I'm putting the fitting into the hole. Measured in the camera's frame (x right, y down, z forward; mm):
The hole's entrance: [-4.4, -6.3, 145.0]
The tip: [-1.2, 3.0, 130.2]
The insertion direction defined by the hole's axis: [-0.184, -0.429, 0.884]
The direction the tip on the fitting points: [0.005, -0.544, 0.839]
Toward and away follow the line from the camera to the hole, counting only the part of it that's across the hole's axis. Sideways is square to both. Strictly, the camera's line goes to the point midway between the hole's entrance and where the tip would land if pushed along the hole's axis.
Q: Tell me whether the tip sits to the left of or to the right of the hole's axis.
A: left

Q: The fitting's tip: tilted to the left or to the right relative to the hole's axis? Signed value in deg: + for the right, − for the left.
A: 13

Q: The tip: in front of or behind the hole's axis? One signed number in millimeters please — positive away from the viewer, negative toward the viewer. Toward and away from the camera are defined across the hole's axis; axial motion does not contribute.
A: 2

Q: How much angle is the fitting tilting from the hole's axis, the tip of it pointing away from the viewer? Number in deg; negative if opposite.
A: -3
